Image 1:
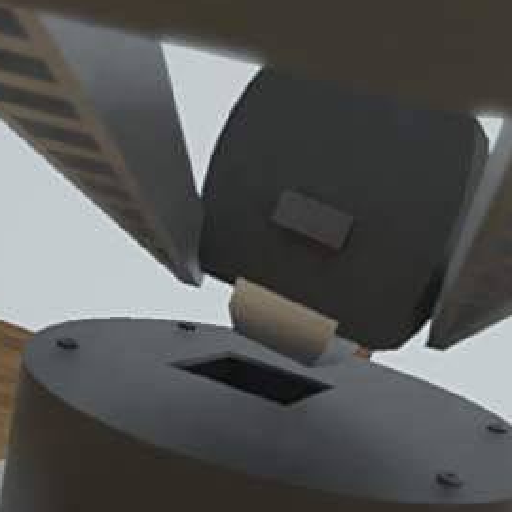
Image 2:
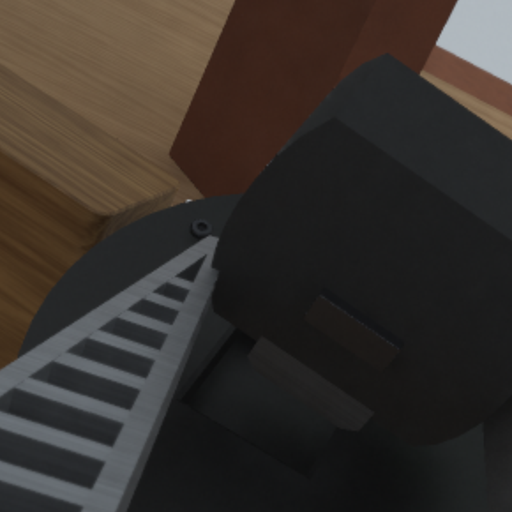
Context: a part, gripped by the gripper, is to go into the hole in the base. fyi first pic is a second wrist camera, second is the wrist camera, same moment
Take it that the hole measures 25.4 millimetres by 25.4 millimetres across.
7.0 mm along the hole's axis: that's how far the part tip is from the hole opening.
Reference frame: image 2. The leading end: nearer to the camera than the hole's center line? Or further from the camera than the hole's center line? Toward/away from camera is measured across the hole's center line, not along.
further

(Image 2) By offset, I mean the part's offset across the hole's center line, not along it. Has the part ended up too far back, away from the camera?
Yes

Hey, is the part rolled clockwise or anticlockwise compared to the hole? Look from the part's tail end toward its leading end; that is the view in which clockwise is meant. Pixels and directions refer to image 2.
anticlockwise

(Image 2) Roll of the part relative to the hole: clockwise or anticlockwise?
anticlockwise

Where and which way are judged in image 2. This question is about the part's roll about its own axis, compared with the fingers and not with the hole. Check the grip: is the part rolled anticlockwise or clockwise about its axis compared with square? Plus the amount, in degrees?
13.0° clockwise

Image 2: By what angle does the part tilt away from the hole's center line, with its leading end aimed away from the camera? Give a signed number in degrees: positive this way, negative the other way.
-4.7

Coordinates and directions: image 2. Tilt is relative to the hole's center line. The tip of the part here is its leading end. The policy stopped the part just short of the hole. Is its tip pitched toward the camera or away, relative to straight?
Its tip is pitched toward the camera.

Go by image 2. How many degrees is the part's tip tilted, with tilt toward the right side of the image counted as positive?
-8.0°

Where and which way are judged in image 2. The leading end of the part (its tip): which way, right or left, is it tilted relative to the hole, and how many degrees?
Left, 8.0°
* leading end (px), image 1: [286, 349]
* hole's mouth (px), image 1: [254, 375]
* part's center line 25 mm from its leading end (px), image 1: [332, 236]
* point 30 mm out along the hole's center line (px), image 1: [287, 234]
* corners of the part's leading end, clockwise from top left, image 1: [233, 332], [266, 332], [335, 365], [309, 368]
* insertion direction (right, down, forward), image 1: [-0.24, 0.94, 0.25]
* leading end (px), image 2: [317, 367]
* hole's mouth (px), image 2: [279, 384]
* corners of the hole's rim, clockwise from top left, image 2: [253, 304], [369, 373], [307, 472], [181, 397]
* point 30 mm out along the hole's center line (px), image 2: [324, 283]
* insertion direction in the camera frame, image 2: [-0.32, 0.62, 0.72]
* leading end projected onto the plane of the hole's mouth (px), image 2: [307, 388]
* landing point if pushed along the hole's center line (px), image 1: [278, 381]

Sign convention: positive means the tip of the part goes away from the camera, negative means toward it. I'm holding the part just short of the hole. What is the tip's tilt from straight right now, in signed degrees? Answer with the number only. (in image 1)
-2.5

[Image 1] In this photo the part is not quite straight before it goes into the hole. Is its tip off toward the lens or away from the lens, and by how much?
Toward the lens, 2.5°
